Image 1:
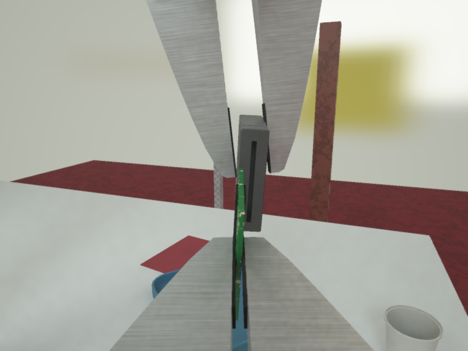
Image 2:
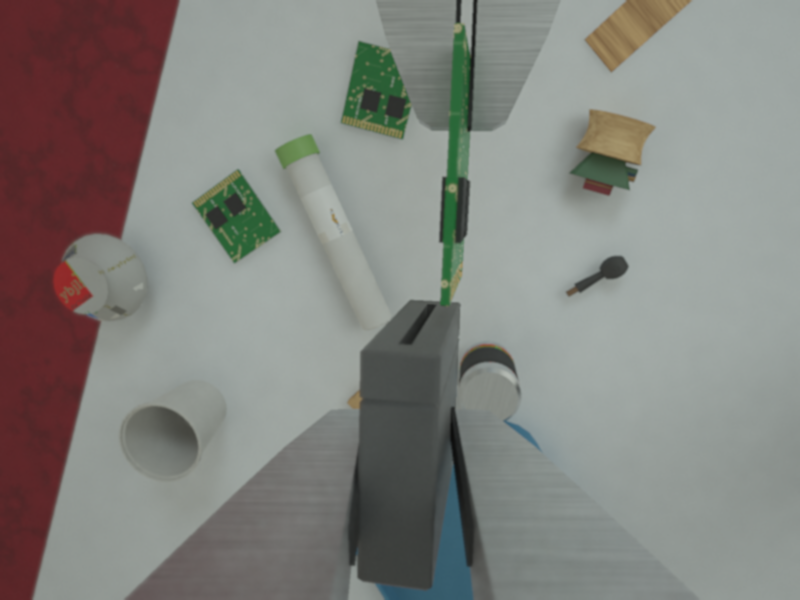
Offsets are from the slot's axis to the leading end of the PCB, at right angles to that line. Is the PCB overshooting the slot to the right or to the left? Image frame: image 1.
left
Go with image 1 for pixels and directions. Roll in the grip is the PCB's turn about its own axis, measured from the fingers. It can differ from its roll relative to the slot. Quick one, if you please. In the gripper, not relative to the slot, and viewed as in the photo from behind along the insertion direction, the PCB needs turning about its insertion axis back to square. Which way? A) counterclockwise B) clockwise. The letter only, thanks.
A
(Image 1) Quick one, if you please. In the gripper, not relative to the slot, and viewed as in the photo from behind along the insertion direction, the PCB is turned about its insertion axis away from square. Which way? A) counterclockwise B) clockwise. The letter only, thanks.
B
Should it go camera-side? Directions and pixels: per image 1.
Yes.
